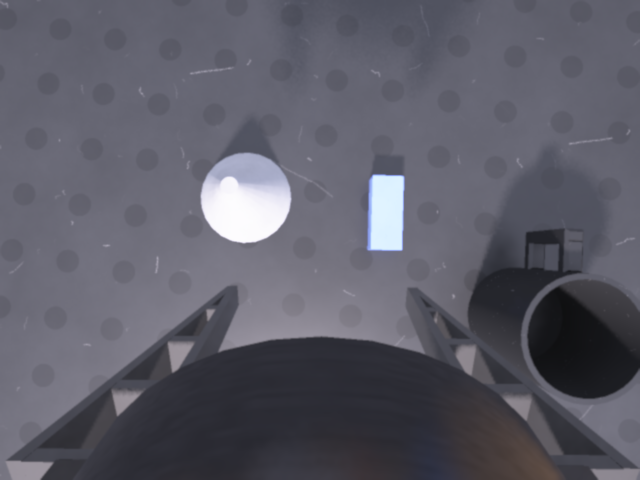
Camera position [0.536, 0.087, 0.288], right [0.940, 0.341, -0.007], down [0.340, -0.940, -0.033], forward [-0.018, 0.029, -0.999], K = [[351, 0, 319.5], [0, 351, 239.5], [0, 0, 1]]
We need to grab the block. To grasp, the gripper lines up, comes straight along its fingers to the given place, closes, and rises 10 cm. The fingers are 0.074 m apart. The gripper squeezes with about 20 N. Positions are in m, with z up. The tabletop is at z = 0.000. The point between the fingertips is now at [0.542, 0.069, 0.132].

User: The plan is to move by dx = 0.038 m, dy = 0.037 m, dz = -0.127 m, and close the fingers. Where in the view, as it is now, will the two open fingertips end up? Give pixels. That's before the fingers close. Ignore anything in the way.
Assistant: [336, 248] and [428, 249]

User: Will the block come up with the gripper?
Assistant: Yes

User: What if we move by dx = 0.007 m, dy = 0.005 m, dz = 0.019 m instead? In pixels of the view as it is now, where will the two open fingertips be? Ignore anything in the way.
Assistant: [247, 296] and [439, 298]

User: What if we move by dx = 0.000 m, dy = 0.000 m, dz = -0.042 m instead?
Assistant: [256, 286] and [388, 287]
